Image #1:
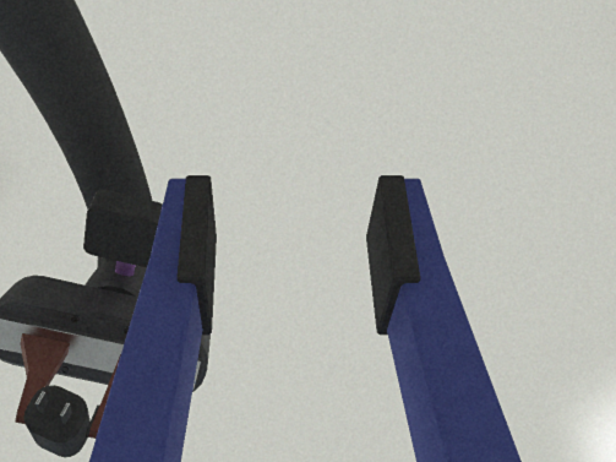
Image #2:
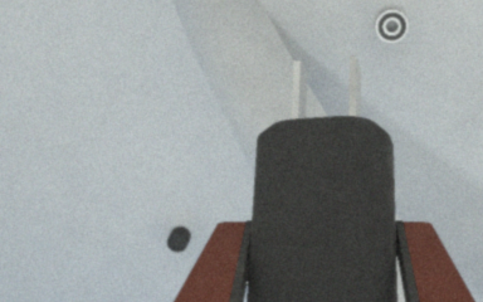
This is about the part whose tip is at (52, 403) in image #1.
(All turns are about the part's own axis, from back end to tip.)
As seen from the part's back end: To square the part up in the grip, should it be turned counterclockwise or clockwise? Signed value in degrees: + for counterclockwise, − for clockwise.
-13.0

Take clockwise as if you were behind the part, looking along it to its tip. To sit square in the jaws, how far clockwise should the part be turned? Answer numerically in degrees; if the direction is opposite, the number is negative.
13.0
